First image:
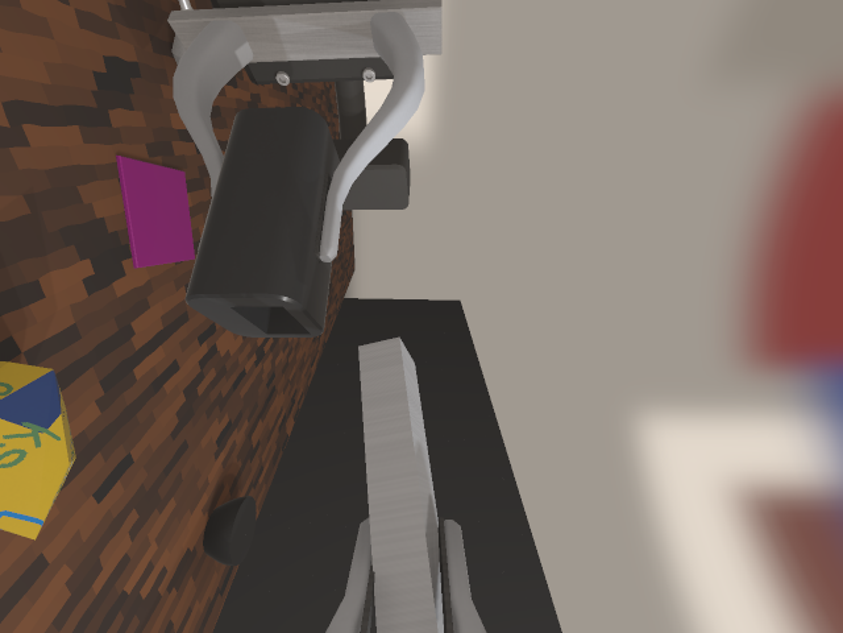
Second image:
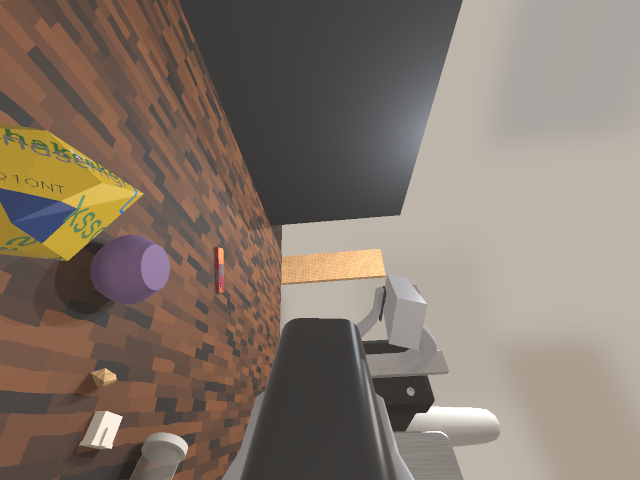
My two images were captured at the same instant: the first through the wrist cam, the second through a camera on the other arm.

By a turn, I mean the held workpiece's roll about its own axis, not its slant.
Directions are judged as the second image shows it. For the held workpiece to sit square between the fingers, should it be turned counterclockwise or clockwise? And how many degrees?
counterclockwise, 13.1 degrees
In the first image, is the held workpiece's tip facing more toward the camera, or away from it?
away
